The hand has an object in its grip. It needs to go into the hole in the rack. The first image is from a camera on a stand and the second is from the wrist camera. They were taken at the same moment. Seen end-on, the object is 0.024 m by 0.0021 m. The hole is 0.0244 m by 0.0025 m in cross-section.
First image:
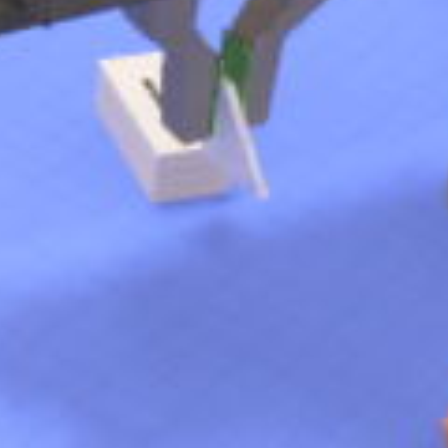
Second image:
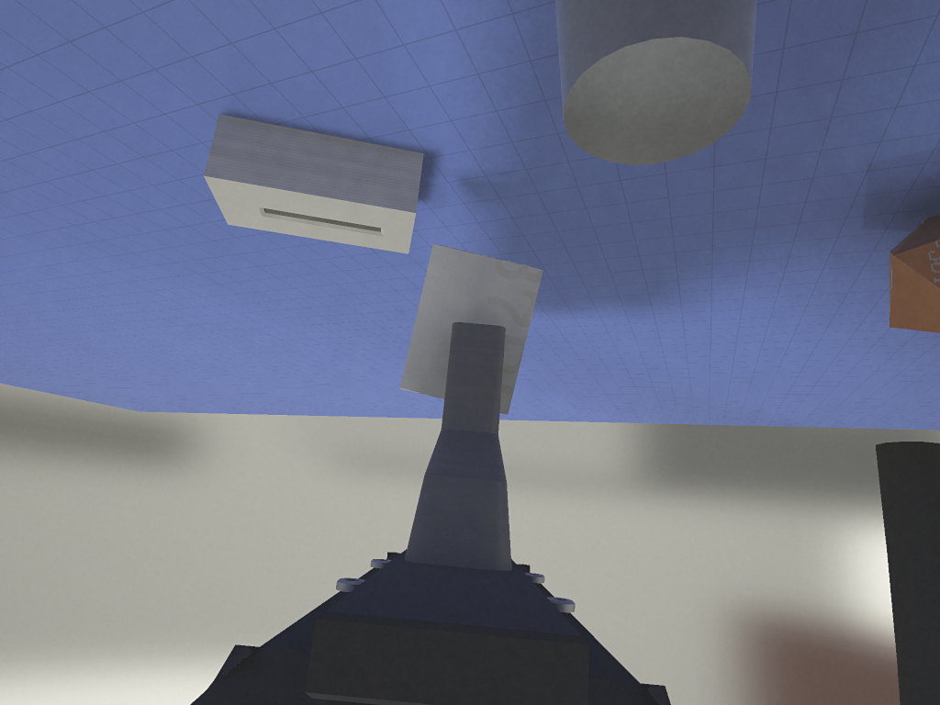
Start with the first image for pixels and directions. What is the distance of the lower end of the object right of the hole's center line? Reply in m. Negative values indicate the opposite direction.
0.0186

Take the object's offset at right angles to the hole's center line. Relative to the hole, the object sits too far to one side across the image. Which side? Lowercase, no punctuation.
right

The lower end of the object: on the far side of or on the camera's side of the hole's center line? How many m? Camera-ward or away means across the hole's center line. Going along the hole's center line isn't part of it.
camera's side, 0.0305 m

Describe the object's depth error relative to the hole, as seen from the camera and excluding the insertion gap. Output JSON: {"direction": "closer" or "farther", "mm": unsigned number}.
{"direction": "closer", "mm": 30.5}

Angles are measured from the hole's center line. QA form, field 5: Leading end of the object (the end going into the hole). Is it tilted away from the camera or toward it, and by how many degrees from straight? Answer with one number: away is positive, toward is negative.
4°

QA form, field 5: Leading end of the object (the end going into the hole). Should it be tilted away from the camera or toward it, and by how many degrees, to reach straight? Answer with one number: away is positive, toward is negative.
-4°

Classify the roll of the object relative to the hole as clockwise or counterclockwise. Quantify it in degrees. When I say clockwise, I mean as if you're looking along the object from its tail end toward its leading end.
counterclockwise, 10 degrees

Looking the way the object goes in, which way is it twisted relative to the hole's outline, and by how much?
Counterclockwise, 10°

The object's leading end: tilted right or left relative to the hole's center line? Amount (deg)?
right, 20 degrees
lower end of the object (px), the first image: (236, 176)
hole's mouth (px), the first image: (163, 104)
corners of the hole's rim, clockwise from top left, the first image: (140, 77), (150, 75), (187, 132), (177, 134)
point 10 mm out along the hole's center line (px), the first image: (167, 69)
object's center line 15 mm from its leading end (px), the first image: (220, 124)
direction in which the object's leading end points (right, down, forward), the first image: [0.26, 0.79, 0.56]
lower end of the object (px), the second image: (488, 256)
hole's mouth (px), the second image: (323, 222)
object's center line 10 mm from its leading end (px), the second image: (477, 302)
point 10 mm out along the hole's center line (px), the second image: (315, 265)
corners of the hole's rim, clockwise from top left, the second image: (262, 209), (380, 229), (380, 234), (264, 215)
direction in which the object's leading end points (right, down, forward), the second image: [0.23, -0.97, -0.05]
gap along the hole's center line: 0.0035 m
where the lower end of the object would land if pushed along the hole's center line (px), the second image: (489, 241)
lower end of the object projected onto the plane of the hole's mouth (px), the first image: (235, 188)

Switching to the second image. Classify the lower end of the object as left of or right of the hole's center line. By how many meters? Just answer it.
right, 0.0355 m

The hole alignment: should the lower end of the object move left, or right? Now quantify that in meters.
left, 0.0355 m
